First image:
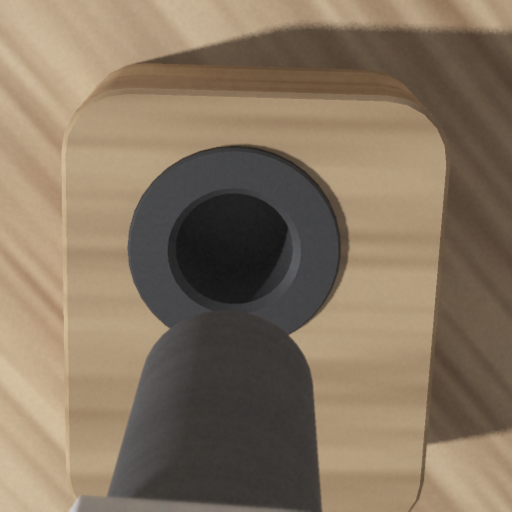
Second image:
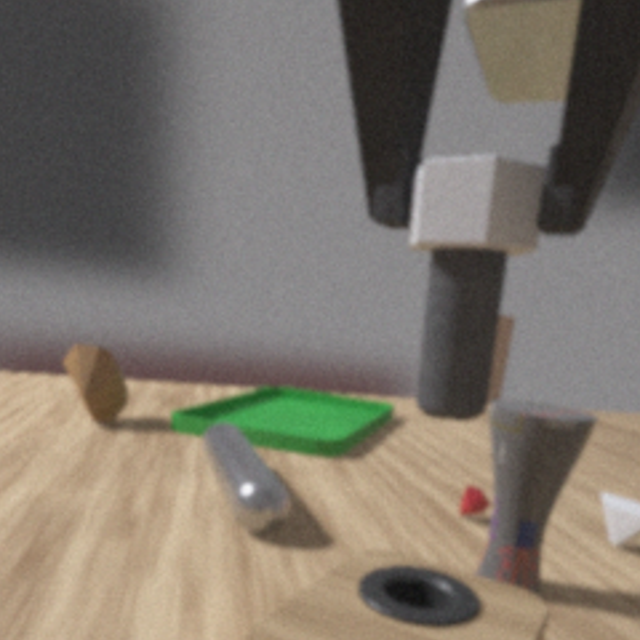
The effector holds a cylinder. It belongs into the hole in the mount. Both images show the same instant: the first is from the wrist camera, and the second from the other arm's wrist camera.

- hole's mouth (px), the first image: (234, 252)
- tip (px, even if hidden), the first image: (227, 379)
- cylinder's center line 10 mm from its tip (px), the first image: (221, 438)
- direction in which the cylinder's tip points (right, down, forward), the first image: [0.03, -0.24, 0.97]
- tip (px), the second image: (449, 415)
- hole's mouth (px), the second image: (418, 590)
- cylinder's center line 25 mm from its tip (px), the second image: (463, 302)
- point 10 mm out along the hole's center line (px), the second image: (424, 554)
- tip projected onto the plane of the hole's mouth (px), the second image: (422, 585)
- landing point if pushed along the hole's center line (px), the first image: (232, 227)
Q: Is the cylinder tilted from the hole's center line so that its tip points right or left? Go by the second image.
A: right
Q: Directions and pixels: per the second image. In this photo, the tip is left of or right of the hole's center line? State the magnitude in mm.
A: 1 mm right
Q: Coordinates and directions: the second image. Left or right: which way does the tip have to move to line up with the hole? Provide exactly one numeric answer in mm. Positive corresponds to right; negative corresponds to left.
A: -1
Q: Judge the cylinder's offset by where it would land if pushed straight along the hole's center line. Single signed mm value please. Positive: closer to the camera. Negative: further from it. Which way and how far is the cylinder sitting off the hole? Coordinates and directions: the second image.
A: -4
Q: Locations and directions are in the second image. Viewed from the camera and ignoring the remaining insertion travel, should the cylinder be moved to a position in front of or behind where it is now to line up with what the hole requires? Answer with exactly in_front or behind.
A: in_front
